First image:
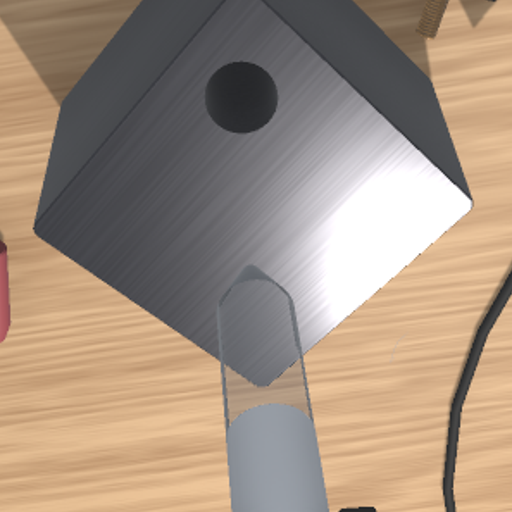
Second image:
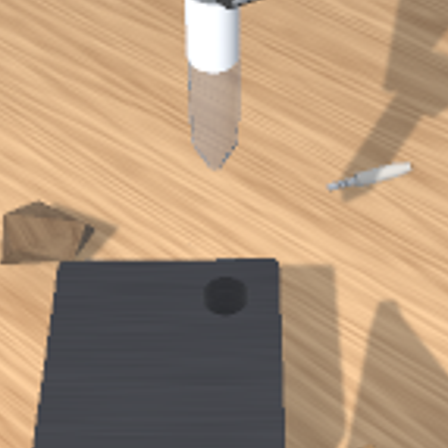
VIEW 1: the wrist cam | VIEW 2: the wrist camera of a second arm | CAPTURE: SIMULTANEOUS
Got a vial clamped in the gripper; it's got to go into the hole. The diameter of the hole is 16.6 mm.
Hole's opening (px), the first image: [241, 98]
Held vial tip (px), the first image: [250, 272]
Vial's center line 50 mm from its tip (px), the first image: [274, 465]
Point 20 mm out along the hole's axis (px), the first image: [243, 140]
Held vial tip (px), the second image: [215, 166]
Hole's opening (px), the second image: [225, 295]
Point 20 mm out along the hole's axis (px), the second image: [223, 260]
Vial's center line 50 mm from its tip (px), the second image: [213, 37]
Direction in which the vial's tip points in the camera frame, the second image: [0.00, 0.59, 0.81]
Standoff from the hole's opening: 67.2 mm
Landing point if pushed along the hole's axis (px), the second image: [222, 299]
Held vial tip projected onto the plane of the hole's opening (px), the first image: [242, 105]

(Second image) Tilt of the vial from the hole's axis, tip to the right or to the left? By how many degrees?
Left, 1°

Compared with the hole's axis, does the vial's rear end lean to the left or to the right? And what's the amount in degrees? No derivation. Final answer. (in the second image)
Right, 1°

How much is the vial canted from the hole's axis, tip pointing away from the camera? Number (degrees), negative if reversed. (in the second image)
+2

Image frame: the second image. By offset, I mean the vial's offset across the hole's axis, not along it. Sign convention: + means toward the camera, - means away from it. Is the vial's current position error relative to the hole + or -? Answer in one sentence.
The error is +.

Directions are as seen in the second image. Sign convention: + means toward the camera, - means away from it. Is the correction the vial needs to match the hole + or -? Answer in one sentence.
The correction is -.

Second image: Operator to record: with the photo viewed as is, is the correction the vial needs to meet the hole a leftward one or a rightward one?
Rightward
